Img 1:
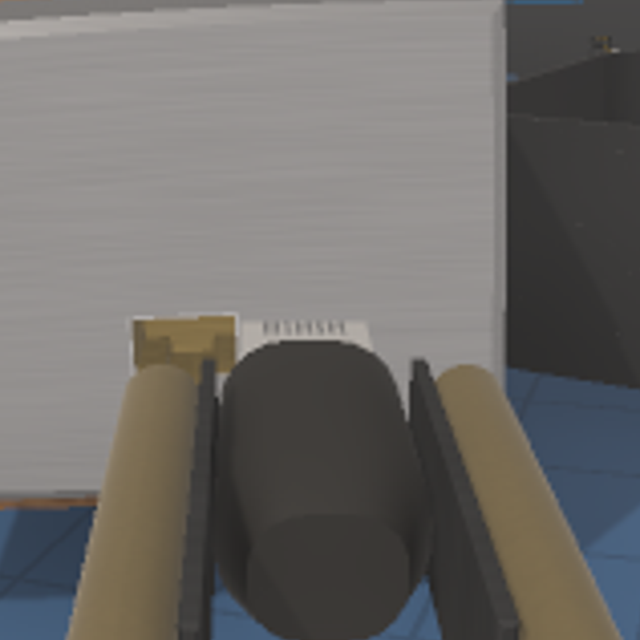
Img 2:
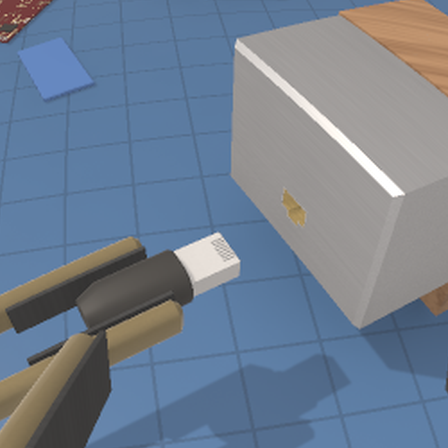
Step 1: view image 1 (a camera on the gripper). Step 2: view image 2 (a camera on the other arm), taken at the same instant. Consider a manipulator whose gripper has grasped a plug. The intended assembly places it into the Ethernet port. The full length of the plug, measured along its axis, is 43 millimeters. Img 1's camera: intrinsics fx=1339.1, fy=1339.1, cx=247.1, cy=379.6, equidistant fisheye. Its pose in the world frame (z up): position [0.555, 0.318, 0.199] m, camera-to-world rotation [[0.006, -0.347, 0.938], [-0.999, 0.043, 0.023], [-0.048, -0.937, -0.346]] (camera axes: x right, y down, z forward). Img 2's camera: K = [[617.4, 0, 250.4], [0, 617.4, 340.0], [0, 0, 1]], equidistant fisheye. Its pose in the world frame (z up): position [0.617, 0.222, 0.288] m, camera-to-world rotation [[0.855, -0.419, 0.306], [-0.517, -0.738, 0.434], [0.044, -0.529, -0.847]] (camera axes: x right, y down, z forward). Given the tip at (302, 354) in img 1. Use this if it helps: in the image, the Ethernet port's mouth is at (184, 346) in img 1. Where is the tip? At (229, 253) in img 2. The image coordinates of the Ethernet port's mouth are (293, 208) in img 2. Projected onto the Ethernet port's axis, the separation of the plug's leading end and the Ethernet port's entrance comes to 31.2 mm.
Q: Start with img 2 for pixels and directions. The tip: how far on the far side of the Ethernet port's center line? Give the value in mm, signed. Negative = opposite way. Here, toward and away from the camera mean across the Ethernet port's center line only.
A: -15.3

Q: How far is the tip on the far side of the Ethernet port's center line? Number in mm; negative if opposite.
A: -15.3
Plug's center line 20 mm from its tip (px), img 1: (312, 438)
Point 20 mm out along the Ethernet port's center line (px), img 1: (175, 408)
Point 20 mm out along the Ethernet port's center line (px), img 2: (239, 230)
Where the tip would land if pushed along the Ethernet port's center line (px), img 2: (322, 214)
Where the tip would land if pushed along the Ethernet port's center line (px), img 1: (293, 266)

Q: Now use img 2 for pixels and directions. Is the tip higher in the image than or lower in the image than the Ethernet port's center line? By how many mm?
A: 5.1 mm lower
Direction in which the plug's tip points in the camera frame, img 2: [0.85, -0.43, 0.30]

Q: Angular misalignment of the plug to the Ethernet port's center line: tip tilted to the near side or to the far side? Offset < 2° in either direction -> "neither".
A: neither

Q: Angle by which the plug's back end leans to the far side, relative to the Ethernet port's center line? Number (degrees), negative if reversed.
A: 0

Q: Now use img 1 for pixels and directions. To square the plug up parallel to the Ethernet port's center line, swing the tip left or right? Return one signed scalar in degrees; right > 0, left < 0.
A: 0
